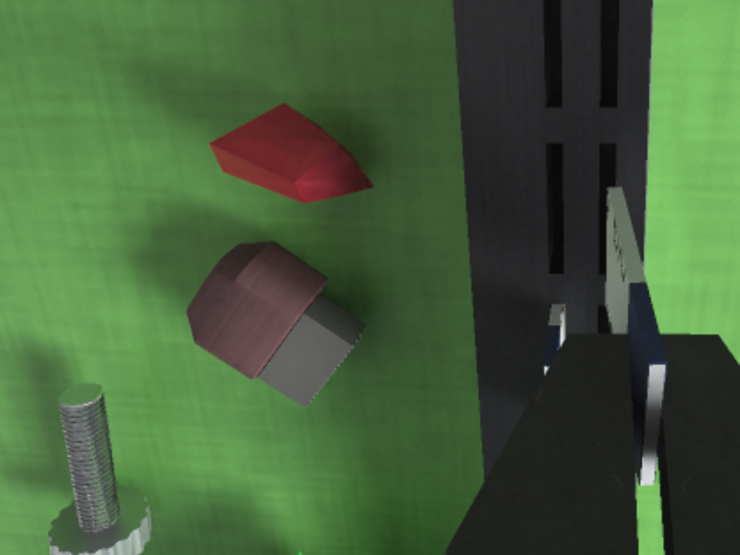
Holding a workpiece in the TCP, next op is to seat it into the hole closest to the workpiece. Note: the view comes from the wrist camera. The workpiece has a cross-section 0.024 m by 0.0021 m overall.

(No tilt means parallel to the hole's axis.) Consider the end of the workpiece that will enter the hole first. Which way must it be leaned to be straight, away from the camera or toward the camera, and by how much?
Away from the camera, 17°
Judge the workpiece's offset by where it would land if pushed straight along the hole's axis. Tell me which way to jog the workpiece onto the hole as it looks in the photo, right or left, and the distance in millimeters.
Left, 0.8 millimeters
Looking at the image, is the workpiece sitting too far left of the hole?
No
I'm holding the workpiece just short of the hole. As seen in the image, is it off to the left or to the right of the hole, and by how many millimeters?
To the right, 0.8 mm
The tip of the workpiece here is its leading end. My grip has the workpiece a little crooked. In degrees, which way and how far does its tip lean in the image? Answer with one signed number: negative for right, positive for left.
7°
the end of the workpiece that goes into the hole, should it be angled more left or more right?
right
